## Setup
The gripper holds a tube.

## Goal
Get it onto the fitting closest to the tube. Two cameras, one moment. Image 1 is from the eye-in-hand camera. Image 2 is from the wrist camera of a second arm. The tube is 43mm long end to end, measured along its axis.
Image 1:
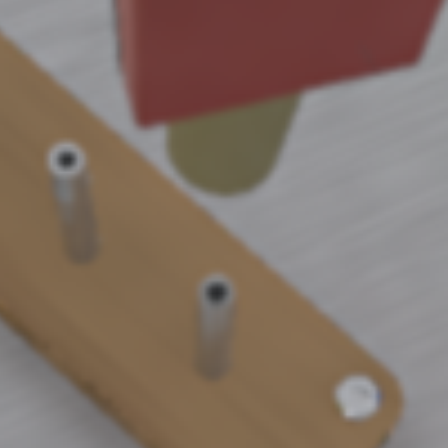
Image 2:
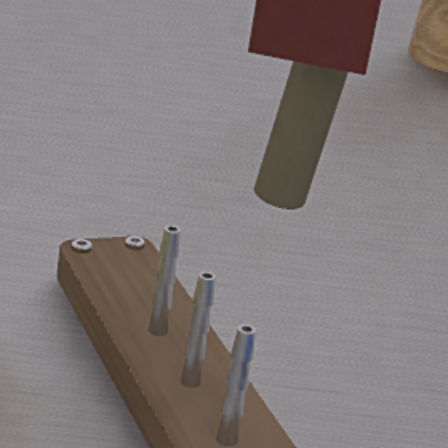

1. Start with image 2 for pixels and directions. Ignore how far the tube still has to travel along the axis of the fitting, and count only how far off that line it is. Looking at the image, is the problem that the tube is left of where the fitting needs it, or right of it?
It's right of it.
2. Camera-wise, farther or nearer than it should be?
Farther
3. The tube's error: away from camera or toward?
Away from the camera.
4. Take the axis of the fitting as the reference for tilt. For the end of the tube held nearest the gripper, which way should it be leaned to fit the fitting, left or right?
left
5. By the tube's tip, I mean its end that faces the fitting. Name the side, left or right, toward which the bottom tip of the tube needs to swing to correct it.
right
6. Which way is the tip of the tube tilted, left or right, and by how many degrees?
Left, 7 degrees
